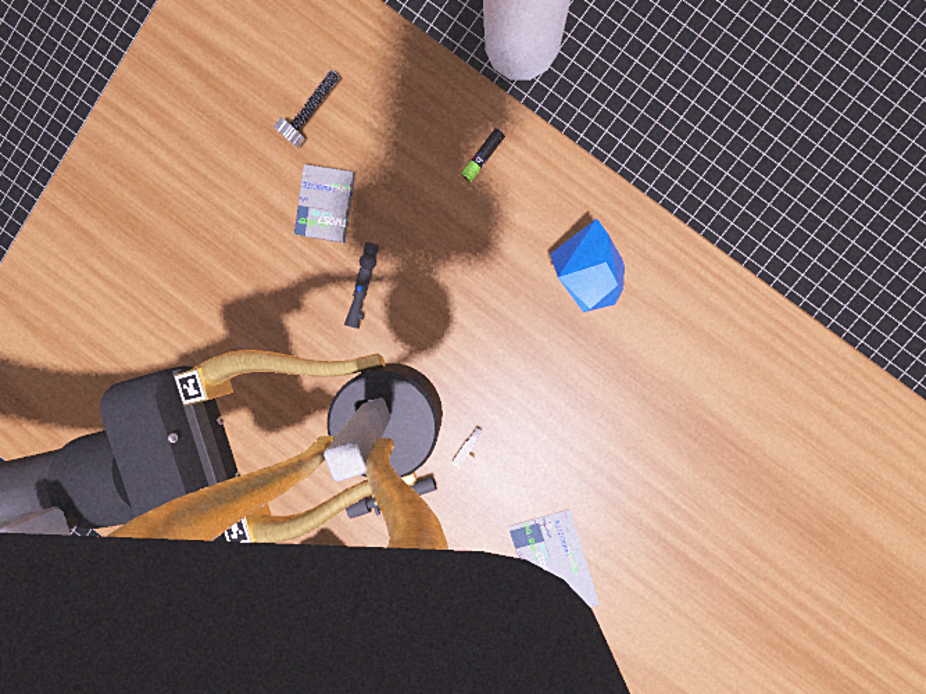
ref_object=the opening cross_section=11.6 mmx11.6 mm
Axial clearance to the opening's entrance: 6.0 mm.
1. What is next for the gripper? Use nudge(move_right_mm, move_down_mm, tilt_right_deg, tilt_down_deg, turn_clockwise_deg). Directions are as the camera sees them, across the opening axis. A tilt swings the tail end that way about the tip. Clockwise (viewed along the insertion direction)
nudge(-4.4, 1.7, -3, 0, 12)

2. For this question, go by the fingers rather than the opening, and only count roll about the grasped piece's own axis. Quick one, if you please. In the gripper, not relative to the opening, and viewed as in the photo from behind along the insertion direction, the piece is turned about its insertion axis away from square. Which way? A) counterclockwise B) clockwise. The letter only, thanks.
A

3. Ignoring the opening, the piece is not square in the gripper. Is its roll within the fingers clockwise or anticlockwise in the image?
Anticlockwise
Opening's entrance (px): [369, 412]
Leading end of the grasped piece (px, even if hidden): [376, 412]
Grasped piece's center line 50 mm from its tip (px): [356, 442]
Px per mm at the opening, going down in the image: 2.1
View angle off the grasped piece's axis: 15 degrees
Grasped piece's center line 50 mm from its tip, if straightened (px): [349, 443]
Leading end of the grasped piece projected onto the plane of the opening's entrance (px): [378, 409]
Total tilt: 3 degrees
